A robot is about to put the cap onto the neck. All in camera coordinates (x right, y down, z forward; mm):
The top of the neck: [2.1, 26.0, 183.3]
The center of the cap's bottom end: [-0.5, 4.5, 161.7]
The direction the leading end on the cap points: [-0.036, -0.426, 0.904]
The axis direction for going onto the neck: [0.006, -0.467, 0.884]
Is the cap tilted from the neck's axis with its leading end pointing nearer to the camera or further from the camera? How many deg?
Further, 2.6°

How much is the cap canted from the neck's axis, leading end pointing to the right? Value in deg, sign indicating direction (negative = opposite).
-2.4

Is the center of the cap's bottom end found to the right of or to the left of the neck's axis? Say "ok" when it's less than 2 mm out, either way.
Left

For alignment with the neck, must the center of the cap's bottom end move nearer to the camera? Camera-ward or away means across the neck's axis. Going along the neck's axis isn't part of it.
No
